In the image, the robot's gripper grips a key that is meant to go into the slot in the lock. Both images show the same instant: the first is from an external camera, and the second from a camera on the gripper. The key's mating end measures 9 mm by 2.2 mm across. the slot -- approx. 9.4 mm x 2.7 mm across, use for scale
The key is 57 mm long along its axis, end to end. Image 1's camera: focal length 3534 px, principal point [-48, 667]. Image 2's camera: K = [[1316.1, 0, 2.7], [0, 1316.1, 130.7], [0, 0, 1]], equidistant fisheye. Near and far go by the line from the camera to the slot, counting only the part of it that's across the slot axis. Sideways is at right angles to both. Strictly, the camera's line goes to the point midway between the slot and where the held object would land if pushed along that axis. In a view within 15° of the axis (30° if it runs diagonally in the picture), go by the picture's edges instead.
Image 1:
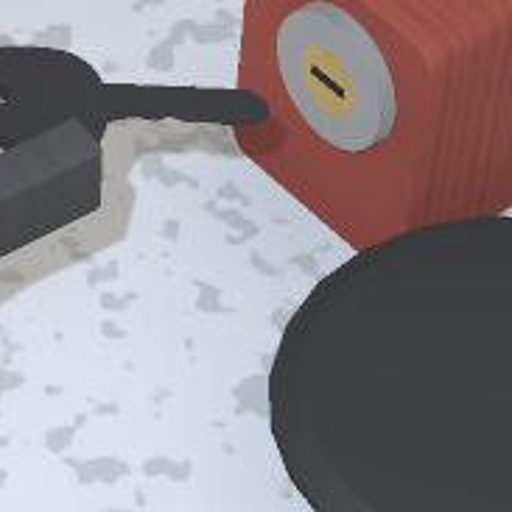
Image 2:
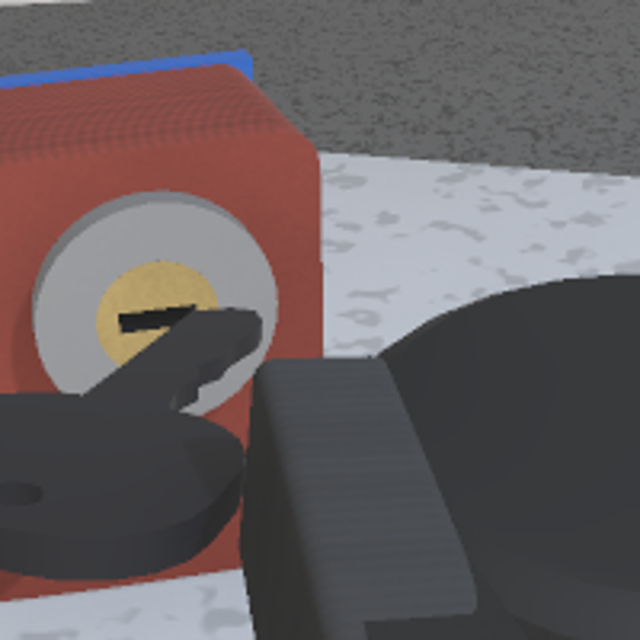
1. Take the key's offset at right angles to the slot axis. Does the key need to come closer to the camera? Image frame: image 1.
No.
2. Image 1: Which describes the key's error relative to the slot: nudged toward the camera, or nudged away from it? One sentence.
It's nudged toward the camera.
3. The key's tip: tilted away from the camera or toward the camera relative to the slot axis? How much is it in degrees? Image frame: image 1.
toward, 10°
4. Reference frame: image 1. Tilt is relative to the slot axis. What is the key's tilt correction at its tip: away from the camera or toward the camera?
The tip needs 10° away from the camera.
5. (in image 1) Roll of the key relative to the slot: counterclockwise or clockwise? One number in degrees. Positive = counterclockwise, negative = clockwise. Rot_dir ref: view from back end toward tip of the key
-4
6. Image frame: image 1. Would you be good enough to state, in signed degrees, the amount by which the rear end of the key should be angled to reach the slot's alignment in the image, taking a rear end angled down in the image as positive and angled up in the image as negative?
+31°
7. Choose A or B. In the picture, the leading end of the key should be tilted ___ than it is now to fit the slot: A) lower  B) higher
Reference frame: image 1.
B
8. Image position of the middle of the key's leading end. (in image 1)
[267, 111]
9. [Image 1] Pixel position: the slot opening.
[327, 81]
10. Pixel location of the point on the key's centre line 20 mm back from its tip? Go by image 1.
[164, 106]
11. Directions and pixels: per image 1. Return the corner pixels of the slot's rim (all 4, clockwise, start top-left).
[312, 62], [344, 90], [343, 100], [310, 73]
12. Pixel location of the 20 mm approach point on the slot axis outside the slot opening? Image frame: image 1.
[248, 126]
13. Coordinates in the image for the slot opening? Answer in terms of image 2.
[158, 319]
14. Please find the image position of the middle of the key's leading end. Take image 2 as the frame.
[242, 319]
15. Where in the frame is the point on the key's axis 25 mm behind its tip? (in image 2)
[155, 395]
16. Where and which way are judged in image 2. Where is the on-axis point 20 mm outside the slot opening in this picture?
[191, 397]
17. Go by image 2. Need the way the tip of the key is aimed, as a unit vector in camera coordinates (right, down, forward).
[0.46, -0.13, 0.88]
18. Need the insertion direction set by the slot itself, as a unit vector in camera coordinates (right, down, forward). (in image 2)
[-0.07, -0.29, 0.96]
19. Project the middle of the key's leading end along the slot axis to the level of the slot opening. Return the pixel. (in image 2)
[200, 244]
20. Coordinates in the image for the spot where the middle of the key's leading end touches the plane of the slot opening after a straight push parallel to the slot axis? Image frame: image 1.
[351, 63]
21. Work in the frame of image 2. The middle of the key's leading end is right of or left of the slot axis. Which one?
right
